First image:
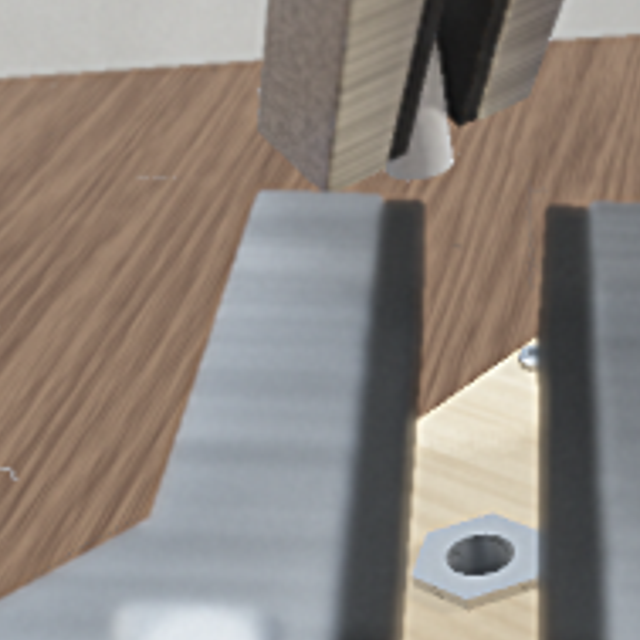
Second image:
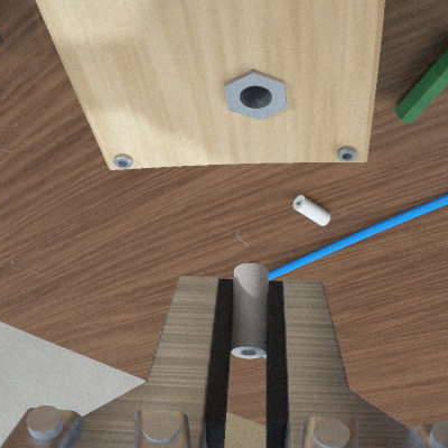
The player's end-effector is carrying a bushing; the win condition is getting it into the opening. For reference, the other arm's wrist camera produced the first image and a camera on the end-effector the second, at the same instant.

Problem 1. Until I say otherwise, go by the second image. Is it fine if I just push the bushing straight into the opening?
Yes. It's lined up and straight, so slide it straight in.
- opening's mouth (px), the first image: [480, 554]
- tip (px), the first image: [419, 165]
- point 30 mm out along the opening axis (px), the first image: [440, 291]
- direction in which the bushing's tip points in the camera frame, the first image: [0.14, 0.86, 0.49]
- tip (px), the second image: [251, 271]
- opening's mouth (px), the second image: [255, 97]
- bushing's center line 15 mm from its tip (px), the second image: [248, 351]
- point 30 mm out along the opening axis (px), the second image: [252, 211]
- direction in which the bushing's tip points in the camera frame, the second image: [0.05, -0.92, 0.38]
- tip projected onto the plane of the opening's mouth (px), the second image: [256, 98]
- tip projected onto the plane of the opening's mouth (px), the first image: [478, 554]
